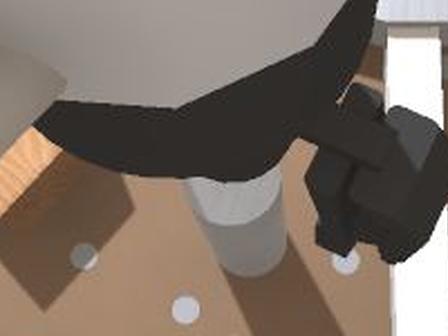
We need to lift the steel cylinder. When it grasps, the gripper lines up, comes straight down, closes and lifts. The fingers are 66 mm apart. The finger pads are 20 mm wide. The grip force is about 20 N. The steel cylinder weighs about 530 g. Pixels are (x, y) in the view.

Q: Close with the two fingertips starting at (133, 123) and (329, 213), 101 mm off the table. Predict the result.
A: The fingers miss it, and close on air.
